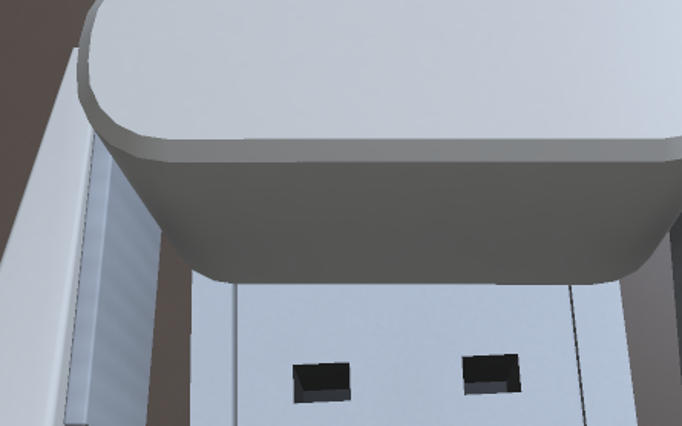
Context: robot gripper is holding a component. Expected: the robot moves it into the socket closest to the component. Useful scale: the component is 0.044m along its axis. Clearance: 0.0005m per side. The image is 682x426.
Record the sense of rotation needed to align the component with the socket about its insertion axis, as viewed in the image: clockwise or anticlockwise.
anticlockwise
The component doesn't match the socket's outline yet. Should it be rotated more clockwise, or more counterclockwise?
It should be rotated more counterclockwise.
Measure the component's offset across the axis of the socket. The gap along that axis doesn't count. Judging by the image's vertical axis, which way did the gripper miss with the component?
Up
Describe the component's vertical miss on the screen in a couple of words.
Too far up
